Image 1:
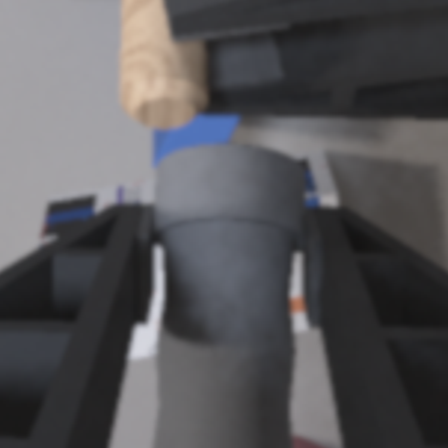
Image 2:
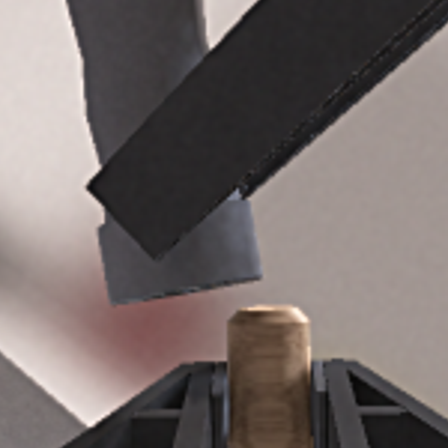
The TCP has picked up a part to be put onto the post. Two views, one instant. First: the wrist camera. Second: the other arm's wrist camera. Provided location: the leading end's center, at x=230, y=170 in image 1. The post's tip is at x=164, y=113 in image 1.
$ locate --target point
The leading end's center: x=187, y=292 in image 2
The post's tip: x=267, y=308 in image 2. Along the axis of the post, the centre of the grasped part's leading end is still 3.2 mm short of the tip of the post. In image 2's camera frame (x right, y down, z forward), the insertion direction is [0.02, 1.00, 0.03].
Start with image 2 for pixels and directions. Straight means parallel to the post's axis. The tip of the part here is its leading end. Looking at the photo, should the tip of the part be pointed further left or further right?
It should be pointed further left.

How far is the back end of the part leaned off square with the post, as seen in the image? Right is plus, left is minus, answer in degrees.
-9°

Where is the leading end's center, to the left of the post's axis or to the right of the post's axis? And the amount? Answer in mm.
Left, 12.0 mm

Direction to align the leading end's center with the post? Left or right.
Right

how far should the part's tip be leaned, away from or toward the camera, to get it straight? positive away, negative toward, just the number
+4°

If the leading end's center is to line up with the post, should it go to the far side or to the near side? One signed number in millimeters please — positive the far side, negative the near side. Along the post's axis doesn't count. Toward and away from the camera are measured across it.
9.5

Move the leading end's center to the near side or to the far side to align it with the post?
Far side
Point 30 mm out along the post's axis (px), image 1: x=168, y=303
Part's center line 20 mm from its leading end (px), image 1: x=227, y=297
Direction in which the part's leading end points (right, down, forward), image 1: [0.03, -0.92, 0.39]
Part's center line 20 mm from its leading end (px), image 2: x=163, y=157
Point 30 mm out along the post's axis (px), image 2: x=263, y=112
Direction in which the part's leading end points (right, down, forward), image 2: [0.17, 0.98, -0.04]
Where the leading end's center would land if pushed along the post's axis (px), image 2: x=187, y=313
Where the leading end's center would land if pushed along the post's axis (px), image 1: x=229, y=152

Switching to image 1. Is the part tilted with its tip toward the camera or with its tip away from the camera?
It's tilted 9° with its tip toward the camera.
